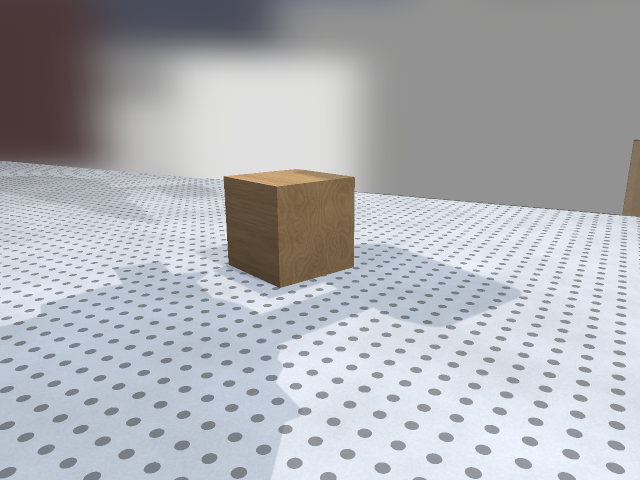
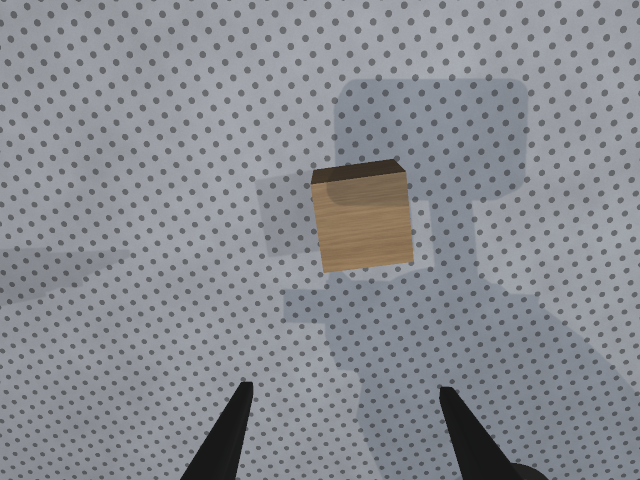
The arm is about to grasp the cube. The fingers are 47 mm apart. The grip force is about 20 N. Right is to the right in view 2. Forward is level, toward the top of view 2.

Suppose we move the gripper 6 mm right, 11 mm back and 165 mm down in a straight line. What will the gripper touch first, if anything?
The cube
